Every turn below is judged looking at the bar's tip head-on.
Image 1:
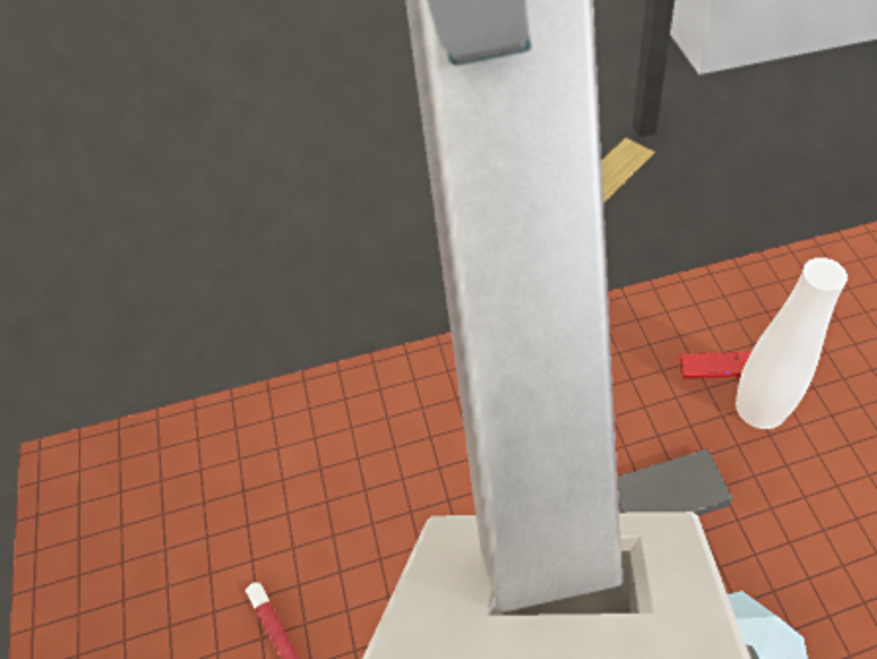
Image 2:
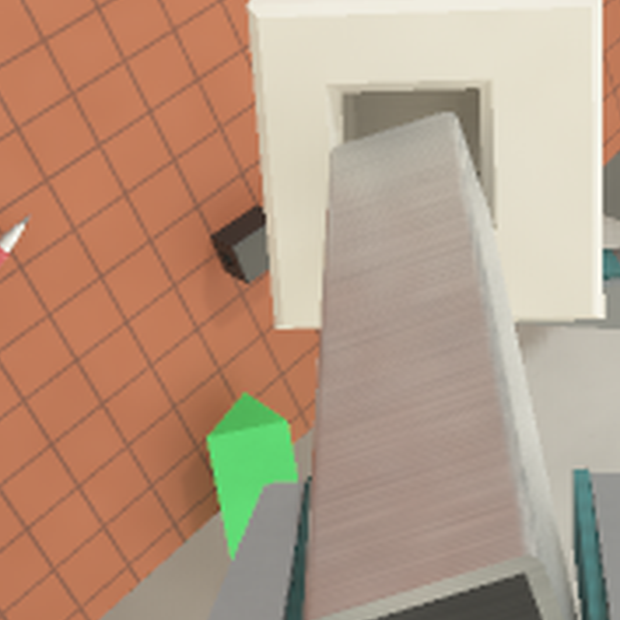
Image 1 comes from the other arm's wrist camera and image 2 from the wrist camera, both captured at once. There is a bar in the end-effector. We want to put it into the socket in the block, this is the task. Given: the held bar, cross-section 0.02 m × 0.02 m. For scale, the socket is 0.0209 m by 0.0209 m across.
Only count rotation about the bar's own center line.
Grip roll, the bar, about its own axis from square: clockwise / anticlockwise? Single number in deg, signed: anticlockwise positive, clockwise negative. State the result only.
-15
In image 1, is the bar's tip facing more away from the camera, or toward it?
Away
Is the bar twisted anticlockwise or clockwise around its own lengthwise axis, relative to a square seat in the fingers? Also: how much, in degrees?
Clockwise, 15°
